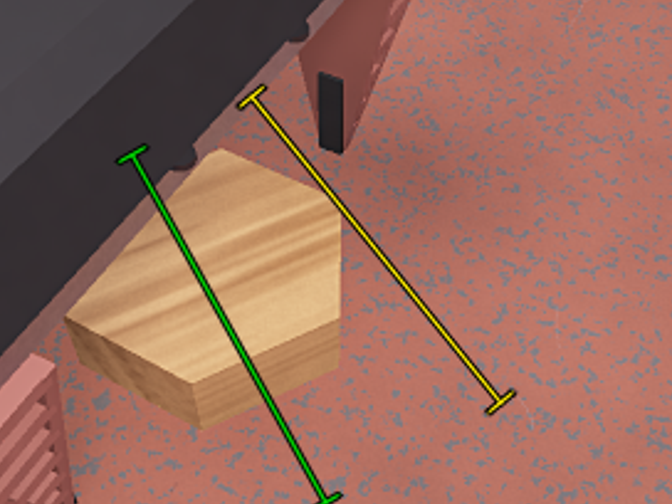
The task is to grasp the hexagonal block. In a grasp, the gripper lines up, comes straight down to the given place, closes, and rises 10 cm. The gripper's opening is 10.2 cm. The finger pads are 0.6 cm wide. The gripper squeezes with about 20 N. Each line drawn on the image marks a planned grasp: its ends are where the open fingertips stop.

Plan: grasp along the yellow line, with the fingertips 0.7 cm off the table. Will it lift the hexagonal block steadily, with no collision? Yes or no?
No
